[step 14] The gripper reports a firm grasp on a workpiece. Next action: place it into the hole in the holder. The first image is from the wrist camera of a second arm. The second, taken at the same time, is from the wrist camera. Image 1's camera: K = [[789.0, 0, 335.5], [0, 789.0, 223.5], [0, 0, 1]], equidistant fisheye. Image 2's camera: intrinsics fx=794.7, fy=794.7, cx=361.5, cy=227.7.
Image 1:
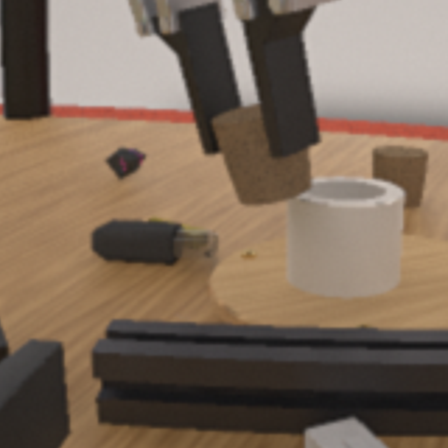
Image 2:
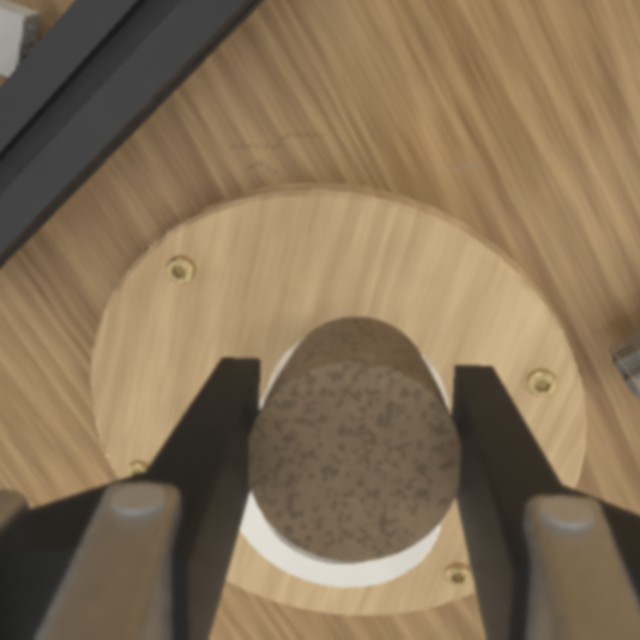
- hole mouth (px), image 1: (345, 189)
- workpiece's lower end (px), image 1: (275, 192)
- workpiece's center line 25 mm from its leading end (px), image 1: (258, 116)
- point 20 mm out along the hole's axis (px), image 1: (347, 131)
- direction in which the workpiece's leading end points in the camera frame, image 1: [0.20, 0.93, 0.32]
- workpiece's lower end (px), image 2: (356, 385)
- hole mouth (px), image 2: (332, 505)
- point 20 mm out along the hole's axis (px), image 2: (311, 592)
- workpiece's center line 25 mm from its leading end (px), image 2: (354, 458)
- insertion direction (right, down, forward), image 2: [0.14, -0.37, 0.92]
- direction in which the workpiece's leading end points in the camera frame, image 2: [0.01, -0.19, 0.98]
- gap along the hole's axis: 3 mm
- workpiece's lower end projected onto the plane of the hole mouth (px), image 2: (359, 376)
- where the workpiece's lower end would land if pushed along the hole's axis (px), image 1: (275, 201)
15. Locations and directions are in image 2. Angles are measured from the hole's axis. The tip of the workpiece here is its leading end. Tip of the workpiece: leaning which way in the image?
Left
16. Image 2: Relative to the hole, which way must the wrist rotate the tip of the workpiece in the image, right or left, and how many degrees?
Right, 5.1 degrees
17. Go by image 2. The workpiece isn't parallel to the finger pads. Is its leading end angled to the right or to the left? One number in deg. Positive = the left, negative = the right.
0.0
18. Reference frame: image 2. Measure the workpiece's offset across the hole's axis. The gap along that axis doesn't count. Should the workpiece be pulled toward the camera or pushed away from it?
pushed
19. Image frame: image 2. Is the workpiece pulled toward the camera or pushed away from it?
pulled
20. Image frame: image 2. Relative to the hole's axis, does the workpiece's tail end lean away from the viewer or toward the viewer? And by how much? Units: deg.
toward, 12.1 deg
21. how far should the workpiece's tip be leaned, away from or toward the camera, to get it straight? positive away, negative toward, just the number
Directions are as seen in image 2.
-12.1°
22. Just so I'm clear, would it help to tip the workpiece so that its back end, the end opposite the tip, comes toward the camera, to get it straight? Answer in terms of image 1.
No
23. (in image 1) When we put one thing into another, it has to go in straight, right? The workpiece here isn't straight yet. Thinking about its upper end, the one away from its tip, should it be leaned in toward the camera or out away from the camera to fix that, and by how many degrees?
Out away from the camera, 2.4 degrees.
